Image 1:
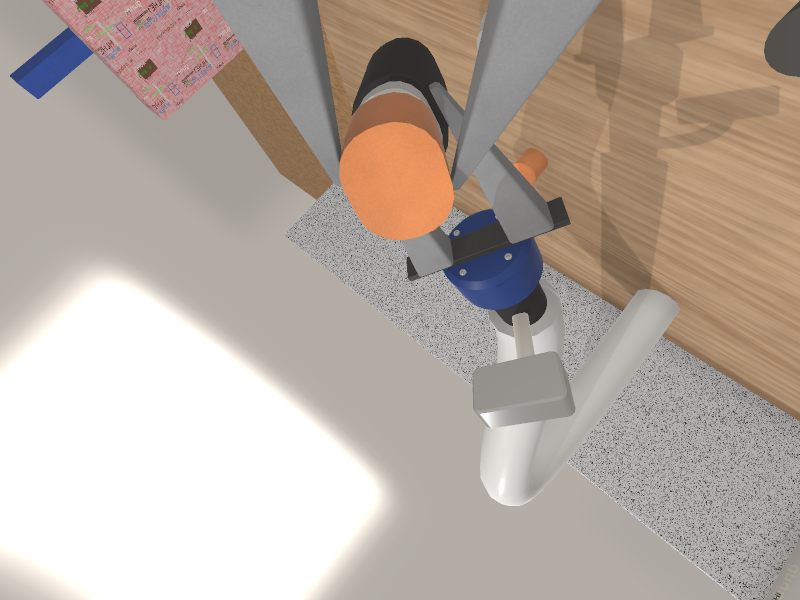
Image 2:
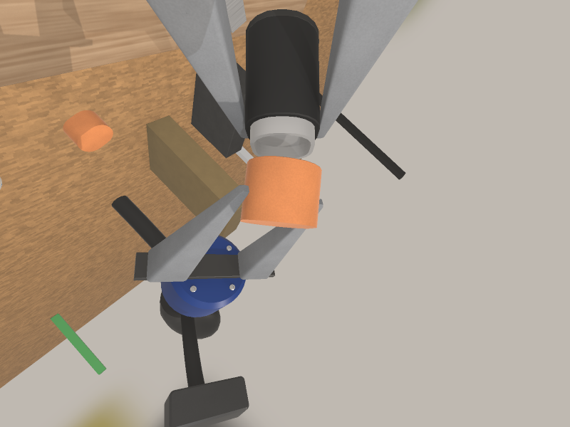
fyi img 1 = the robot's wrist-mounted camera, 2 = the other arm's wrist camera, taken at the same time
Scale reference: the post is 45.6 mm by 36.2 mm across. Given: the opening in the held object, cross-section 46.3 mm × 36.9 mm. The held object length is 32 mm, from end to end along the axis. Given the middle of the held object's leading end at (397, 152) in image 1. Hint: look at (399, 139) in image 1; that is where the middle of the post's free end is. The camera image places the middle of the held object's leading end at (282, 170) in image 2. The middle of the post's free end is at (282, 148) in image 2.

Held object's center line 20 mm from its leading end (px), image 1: (397, 174)
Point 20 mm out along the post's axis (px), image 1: (396, 160)
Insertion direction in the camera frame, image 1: [0.07, -0.75, 0.65]
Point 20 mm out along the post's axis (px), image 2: (282, 182)
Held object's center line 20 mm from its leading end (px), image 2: (279, 204)
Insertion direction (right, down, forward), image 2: [0.00, -1.00, 0.10]
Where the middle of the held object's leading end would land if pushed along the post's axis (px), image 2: (282, 148)
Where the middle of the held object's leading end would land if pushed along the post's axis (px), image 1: (399, 139)

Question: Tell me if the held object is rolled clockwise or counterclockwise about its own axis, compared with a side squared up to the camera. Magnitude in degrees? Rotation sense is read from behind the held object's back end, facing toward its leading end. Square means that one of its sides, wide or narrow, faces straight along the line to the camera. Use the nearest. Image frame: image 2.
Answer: 8 degrees clockwise

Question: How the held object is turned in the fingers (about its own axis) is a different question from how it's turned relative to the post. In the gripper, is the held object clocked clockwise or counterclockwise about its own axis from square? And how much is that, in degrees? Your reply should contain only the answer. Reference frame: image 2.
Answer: 23 degrees counterclockwise

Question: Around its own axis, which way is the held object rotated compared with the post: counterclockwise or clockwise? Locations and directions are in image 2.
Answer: Clockwise

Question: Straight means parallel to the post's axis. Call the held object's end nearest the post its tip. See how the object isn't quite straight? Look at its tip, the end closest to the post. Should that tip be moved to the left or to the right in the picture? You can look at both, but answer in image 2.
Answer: Left

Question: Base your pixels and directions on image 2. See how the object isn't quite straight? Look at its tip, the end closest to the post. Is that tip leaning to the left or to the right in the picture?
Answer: Right

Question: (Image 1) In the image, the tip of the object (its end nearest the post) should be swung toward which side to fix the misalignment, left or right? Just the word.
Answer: right

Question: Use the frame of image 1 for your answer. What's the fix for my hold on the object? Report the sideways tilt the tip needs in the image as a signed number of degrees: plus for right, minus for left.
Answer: 4°
